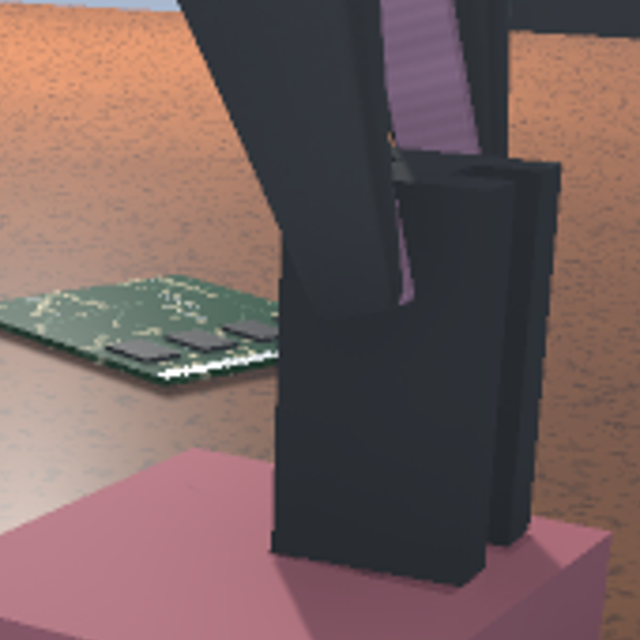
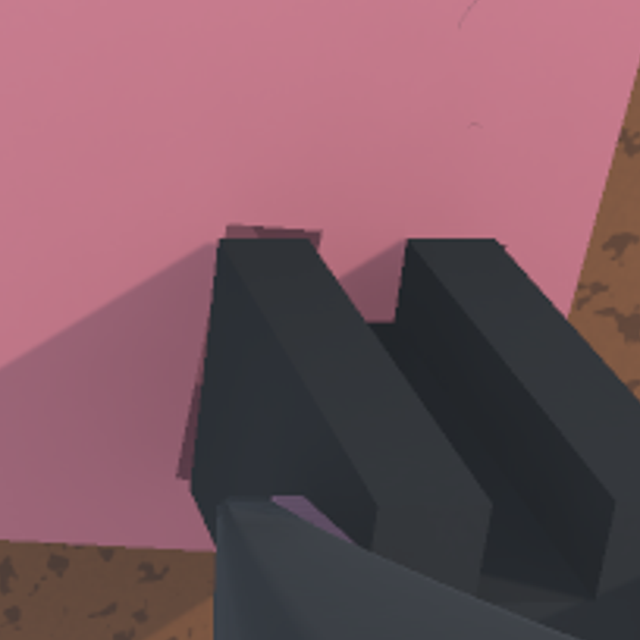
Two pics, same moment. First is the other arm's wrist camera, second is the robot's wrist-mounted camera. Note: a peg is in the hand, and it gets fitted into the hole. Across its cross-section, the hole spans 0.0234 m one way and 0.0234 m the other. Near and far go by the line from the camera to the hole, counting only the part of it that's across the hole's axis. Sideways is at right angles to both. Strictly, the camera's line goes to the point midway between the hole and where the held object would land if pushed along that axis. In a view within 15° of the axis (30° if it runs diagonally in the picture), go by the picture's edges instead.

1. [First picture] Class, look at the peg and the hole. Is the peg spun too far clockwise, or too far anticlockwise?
anticlockwise
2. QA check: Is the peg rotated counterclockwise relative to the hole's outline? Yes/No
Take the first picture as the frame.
Yes
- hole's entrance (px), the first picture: (402, 544)
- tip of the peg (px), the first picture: (403, 541)
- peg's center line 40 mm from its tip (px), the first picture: (425, 181)
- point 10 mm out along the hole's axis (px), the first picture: (408, 460)
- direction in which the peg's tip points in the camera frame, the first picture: [-0.03, 0.89, 0.45]
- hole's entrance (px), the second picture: (337, 364)
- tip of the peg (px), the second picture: (339, 366)
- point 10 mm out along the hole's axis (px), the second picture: (373, 422)
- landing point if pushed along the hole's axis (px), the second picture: (337, 364)
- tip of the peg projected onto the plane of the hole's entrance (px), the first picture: (402, 544)
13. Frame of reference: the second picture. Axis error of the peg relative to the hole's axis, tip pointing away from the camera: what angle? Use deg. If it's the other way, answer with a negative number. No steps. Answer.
0.0
